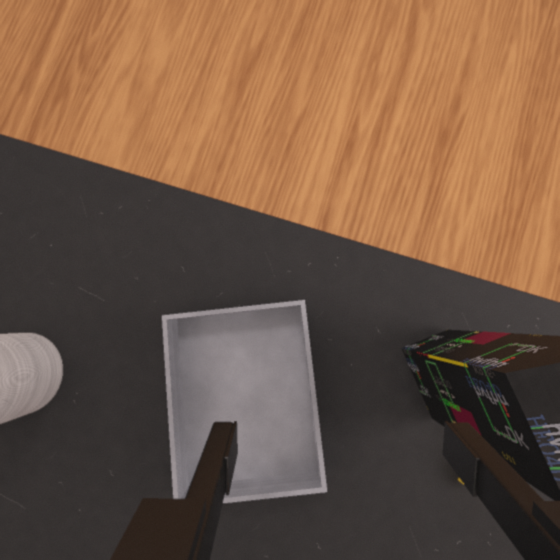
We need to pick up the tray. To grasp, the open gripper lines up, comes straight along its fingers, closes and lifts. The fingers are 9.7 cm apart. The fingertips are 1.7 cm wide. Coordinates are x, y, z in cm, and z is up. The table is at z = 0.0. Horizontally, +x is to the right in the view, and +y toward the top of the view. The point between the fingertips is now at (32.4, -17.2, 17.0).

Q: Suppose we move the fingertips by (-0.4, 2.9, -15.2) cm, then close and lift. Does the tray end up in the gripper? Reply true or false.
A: true

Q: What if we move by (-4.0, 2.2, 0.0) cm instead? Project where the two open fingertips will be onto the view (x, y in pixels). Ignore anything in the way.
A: (157, 388) and (357, 388)

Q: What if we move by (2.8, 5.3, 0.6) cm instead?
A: (295, 325) and (501, 325)
